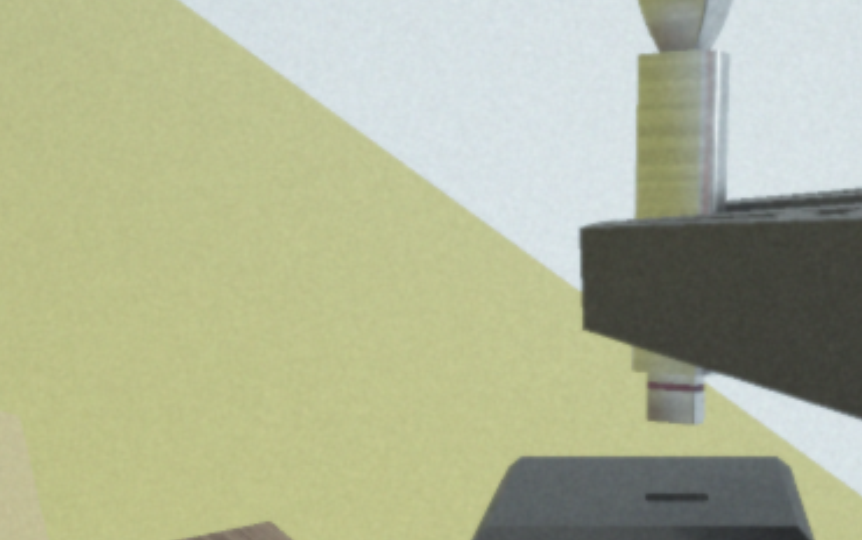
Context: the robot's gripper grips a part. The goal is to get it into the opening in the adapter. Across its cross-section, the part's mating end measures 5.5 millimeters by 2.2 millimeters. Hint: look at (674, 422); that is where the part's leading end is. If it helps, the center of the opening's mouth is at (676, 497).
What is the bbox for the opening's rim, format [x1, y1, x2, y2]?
[644, 493, 708, 501]

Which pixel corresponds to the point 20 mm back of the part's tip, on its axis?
(679, 216)

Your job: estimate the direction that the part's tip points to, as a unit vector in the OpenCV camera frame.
[-0.02, 1.00, 0.08]

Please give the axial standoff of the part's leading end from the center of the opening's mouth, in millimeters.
7.6

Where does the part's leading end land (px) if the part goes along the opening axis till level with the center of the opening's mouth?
(675, 497)

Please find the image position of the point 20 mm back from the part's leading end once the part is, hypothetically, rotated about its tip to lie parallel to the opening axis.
(674, 217)

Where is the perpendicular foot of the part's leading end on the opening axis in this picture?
(676, 422)

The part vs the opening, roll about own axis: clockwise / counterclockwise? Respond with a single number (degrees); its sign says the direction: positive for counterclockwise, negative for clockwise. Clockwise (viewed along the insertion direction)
-30.0

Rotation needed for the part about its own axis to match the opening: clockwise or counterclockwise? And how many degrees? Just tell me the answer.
30.0° counterclockwise

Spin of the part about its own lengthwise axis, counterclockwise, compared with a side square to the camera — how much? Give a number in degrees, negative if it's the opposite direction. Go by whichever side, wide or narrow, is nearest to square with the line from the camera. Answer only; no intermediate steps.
-30.0

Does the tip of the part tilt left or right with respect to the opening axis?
Left

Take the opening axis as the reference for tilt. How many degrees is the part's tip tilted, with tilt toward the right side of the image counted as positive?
-1.5°

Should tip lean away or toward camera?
away

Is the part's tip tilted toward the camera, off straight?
Yes.
